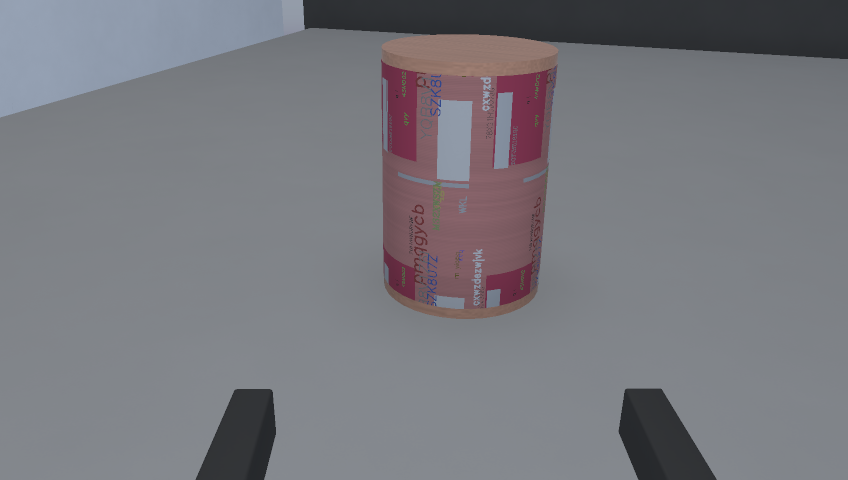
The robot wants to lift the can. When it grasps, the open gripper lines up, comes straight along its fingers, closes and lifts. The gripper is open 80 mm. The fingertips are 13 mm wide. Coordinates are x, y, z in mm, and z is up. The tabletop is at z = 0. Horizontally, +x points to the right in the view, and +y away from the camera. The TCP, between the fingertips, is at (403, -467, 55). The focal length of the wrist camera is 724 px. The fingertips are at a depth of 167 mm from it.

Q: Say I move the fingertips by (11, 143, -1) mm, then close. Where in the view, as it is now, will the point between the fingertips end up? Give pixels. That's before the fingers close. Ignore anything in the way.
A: (465, 198)

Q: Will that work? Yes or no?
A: No

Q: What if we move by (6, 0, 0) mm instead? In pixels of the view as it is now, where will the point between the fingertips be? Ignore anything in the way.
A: (474, 412)

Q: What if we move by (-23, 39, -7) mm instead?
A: (362, 345)

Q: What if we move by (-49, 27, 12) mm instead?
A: (257, 306)
